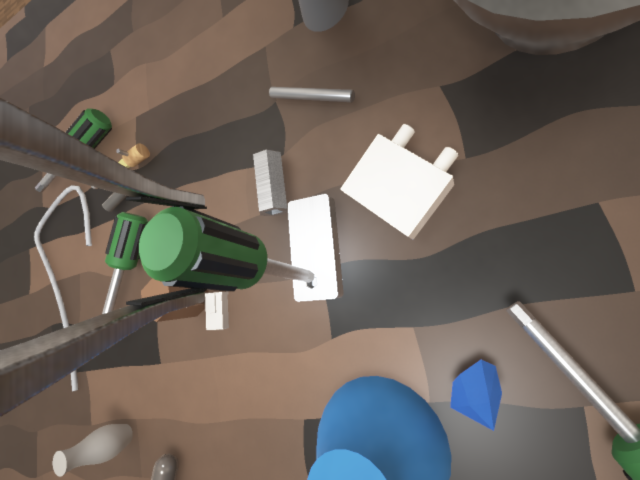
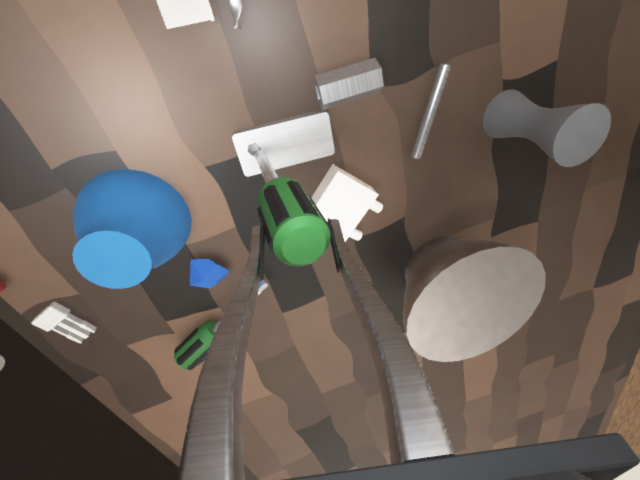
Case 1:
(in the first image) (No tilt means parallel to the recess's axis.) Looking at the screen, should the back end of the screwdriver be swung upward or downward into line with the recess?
downward
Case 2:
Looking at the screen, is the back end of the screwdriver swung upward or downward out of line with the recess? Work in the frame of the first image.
upward
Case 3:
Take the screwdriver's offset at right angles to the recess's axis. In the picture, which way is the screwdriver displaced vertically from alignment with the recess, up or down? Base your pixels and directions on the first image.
Up
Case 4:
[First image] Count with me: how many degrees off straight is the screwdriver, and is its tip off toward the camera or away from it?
2.3 degrees, away from the camera.
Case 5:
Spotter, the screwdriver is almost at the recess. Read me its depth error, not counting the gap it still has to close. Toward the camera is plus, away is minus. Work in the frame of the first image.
+2.3 mm
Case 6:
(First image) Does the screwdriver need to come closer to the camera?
No.
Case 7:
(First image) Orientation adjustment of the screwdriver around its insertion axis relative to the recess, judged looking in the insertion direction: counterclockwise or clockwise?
counterclockwise
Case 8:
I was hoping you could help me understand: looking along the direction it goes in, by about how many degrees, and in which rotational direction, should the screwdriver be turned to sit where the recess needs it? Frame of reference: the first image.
11.8° counterclockwise
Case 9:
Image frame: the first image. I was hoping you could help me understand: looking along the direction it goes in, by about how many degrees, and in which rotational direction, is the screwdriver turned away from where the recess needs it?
11.8° clockwise
